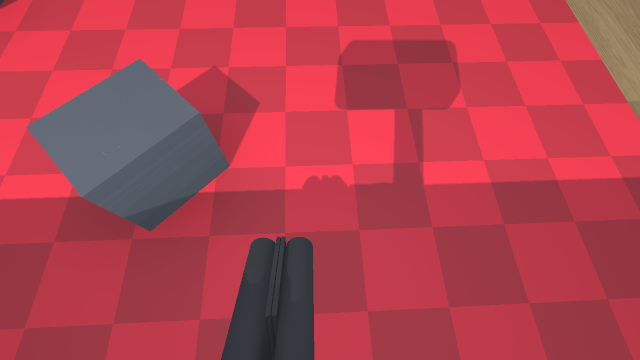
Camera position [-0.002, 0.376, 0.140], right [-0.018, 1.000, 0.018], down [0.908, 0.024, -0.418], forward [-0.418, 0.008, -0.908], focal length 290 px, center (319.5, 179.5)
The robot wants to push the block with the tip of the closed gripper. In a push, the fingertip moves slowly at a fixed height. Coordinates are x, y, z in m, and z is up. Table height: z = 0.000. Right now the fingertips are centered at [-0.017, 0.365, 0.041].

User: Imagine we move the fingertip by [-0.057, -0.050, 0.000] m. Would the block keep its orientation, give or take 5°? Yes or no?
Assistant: No
